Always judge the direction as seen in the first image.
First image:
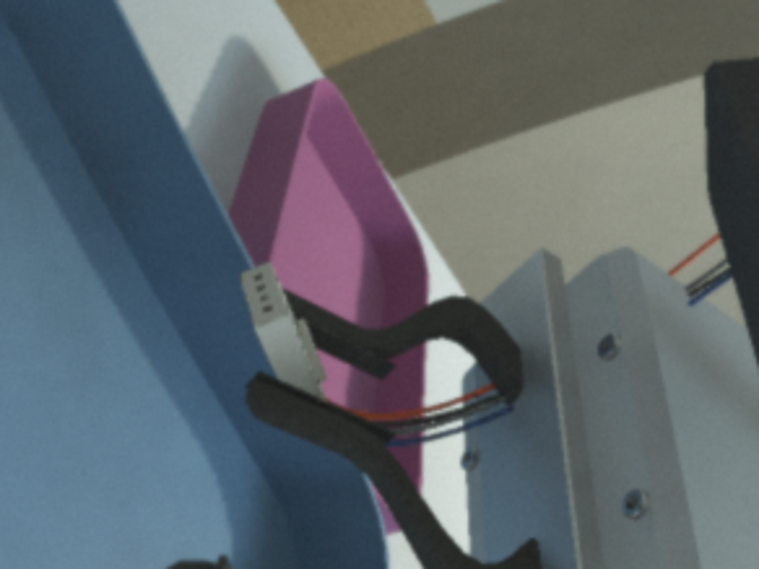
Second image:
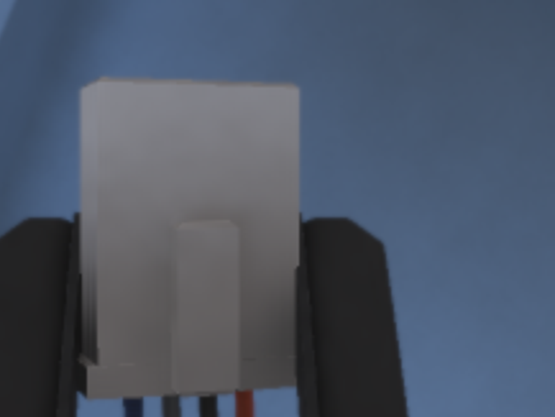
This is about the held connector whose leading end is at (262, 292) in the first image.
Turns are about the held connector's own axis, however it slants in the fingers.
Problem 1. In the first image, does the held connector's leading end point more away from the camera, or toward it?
toward

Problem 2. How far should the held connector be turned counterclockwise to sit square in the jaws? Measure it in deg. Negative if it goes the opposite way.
-17
